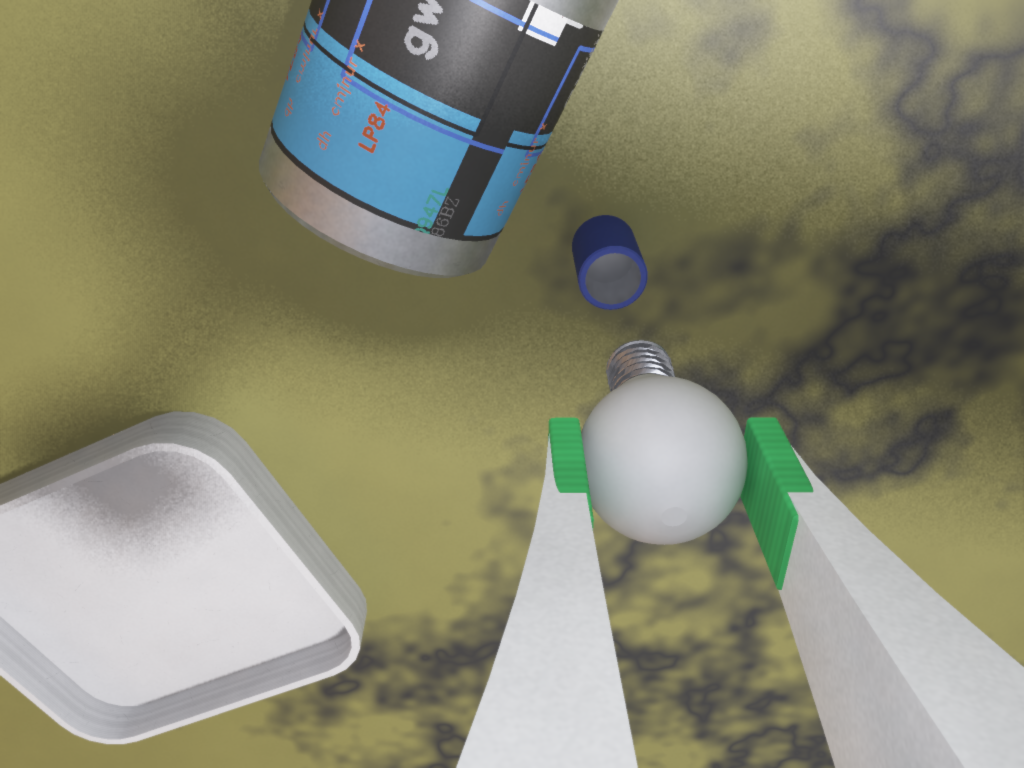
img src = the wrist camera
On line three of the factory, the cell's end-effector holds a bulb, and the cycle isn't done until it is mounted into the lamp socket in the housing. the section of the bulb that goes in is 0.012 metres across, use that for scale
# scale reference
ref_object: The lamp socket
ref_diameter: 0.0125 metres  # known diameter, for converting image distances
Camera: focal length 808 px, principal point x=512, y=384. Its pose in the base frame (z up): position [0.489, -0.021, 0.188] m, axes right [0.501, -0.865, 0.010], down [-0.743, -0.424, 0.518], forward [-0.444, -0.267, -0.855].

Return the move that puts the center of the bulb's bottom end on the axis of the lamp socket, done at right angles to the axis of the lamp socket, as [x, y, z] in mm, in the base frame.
[-0.1, -0.1, 0.0]
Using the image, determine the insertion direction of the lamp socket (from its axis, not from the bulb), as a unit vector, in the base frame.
[0.00, 0.00, -1.00]
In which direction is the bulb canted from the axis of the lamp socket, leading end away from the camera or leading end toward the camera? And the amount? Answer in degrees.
Toward, 2.0°
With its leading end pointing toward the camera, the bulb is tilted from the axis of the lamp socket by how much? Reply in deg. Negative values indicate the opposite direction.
2.0
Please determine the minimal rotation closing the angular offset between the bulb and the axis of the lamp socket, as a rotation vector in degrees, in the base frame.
[-1, 2, 0]
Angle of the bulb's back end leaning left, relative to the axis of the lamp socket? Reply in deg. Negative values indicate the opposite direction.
1.4
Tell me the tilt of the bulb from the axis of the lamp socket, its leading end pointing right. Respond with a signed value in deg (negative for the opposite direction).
1.4
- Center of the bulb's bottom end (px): x=638, y=365
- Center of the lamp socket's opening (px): x=613, y=279
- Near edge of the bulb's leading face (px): x=630, y=340
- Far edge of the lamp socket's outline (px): x=619, y=303
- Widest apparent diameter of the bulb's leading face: 63 px
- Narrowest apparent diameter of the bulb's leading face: 52 px
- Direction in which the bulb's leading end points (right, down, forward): [0.00, -0.55, 0.83]
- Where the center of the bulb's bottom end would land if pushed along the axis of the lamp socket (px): x=613, y=278
